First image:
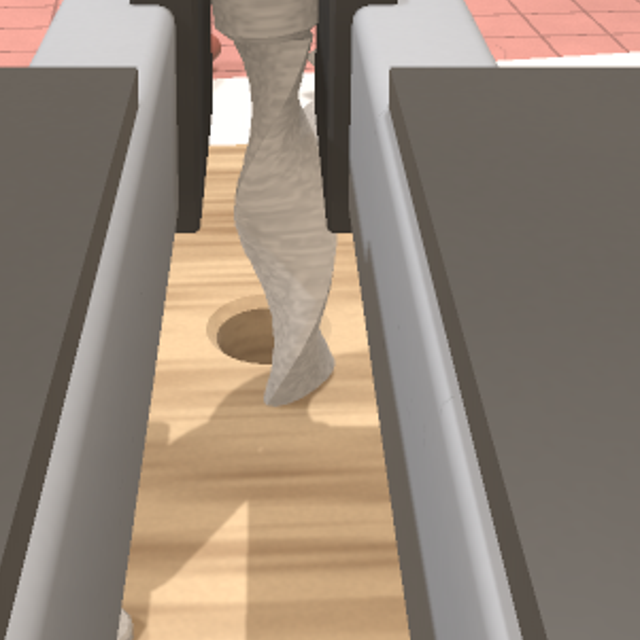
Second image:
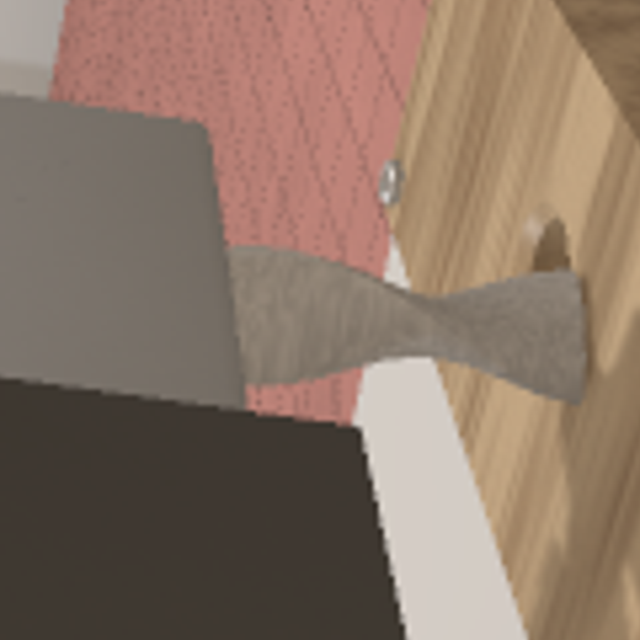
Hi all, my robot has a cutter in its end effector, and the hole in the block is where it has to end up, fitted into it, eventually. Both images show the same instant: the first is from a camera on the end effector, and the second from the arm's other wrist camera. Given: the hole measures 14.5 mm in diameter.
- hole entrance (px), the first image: (268, 327)
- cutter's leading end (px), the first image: (299, 380)
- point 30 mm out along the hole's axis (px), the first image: (269, 127)
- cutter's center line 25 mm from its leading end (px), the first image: (284, 204)
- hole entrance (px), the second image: (538, 289)
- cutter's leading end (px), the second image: (575, 336)
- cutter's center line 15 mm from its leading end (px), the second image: (413, 325)
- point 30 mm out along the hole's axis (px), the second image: (240, 246)
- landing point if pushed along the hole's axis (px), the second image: (581, 337)
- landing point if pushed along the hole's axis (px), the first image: (299, 384)
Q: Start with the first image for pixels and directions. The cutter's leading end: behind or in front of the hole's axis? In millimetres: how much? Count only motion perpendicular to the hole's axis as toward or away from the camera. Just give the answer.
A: in front, 12.8 mm
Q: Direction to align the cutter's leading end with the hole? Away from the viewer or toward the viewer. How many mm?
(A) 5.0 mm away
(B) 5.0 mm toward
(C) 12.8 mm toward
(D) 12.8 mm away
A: D
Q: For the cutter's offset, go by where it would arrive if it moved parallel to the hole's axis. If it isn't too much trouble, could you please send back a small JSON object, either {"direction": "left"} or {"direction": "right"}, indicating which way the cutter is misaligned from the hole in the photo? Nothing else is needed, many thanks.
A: {"direction": "right"}
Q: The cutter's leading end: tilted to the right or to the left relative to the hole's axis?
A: right
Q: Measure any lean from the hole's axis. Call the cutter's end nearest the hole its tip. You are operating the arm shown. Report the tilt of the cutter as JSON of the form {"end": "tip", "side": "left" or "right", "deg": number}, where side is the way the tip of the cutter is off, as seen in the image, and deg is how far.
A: {"end": "tip", "side": "right", "deg": 4.9}
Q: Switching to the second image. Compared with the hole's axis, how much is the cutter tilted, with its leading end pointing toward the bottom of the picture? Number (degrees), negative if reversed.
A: -4.1
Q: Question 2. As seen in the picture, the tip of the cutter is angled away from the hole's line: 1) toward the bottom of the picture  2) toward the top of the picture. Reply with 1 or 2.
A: 2
